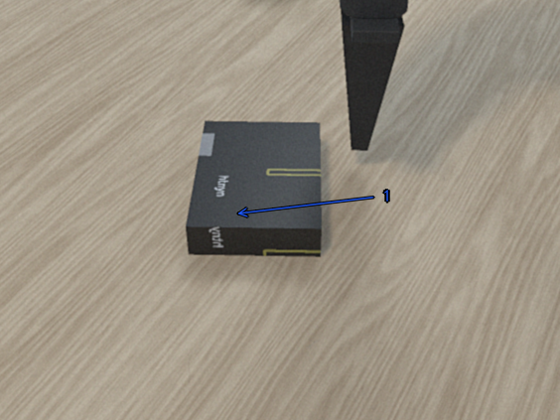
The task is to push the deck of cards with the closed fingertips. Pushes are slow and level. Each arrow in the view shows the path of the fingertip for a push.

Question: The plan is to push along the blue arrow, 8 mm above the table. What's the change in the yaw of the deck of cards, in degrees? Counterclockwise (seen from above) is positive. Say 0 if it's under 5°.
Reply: -32

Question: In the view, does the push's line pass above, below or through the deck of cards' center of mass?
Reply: Below it

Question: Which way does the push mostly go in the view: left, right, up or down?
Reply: left

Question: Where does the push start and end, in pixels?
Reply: From [373, 197] to [238, 213]
